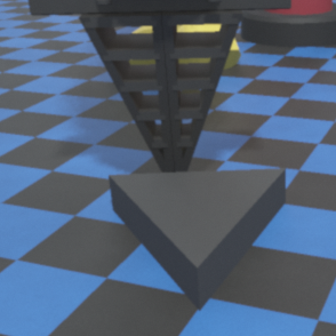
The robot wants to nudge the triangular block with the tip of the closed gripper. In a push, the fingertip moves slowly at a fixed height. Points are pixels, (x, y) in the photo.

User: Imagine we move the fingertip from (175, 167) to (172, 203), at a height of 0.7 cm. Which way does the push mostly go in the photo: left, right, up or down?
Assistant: down

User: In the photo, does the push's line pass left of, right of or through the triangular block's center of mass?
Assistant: Left of it

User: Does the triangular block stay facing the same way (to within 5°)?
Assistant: No.
